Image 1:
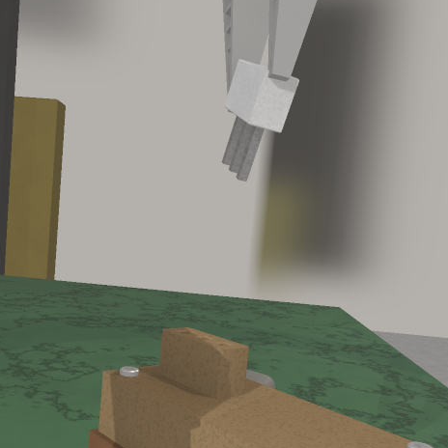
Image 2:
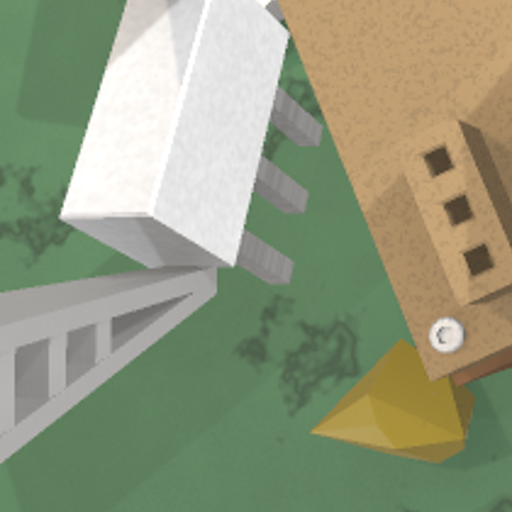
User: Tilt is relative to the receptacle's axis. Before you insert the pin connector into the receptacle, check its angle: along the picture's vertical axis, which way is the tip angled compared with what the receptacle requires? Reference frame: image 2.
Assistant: Down
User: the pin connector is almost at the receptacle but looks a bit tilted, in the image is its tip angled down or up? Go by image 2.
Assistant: its tip is angled down.
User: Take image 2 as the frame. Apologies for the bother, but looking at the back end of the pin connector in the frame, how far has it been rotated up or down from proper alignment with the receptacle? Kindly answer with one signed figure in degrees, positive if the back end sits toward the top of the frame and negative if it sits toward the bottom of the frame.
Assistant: +17°
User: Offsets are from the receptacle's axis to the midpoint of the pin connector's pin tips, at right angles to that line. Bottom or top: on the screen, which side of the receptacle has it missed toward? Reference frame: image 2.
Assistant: bottom
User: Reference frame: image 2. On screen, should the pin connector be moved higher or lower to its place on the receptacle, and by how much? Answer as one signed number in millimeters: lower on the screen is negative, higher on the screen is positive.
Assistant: +2 mm
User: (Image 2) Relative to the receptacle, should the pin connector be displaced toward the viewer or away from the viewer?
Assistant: Toward the viewer
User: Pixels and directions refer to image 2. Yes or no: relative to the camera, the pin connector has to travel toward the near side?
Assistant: Yes
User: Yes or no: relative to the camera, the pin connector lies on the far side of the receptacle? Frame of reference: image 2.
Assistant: Yes
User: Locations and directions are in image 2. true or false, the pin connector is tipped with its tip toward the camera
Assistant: true
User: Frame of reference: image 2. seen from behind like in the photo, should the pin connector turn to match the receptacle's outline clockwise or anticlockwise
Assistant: anticlockwise
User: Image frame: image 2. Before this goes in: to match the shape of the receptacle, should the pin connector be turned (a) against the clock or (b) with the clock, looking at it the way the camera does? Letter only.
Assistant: a
